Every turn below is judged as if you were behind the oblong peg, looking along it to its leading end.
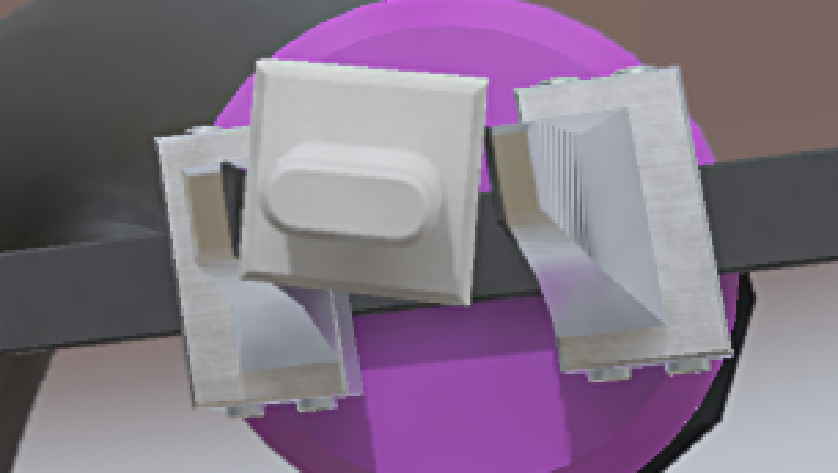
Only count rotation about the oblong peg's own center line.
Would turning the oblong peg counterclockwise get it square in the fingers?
No
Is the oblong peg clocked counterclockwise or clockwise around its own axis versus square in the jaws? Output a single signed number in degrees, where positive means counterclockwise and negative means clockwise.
14.0
